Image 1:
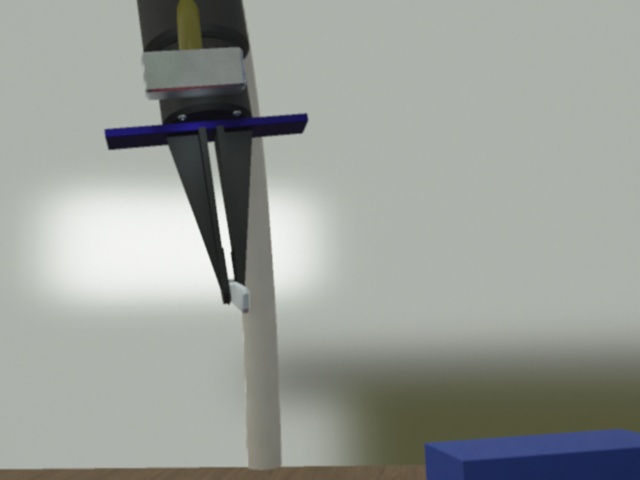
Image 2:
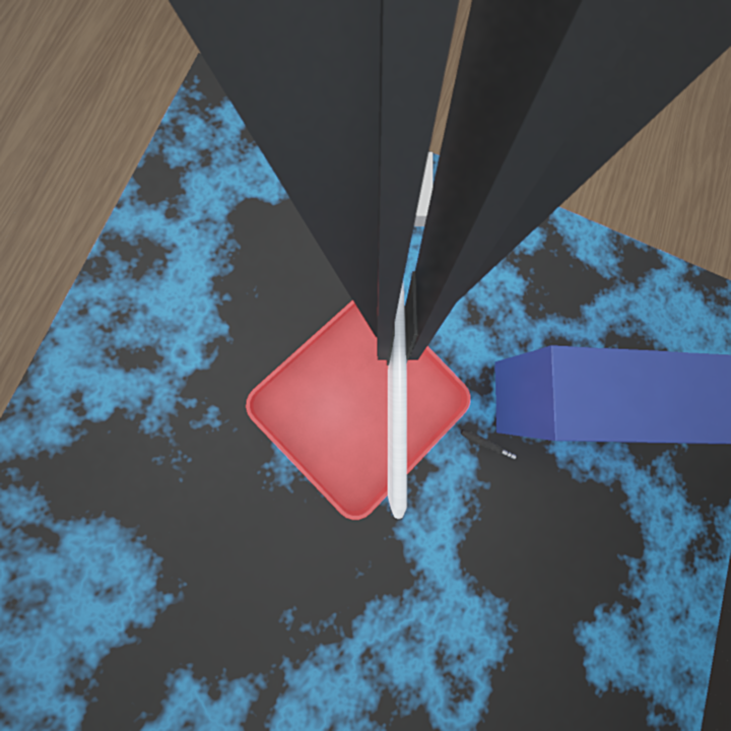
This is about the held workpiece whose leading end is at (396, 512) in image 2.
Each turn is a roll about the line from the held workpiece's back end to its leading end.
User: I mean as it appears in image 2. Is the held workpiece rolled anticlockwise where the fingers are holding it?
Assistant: Yes
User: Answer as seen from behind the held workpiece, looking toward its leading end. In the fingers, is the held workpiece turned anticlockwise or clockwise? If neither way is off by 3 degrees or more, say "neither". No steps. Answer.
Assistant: Anticlockwise
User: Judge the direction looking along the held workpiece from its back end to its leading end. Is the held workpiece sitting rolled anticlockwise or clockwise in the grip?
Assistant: Anticlockwise
